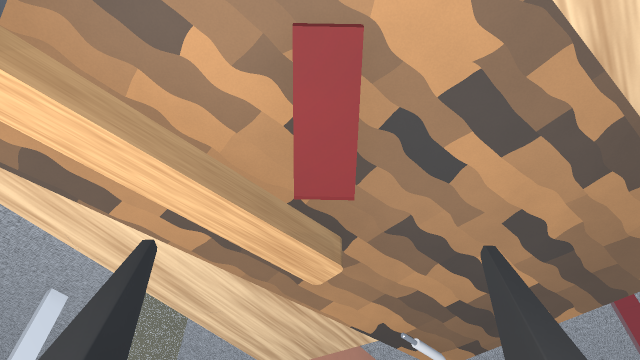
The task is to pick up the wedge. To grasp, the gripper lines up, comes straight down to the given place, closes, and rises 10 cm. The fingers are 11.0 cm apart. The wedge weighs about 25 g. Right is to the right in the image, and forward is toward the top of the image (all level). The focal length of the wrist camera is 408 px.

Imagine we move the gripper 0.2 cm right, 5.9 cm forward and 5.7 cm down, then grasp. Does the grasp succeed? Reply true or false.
false
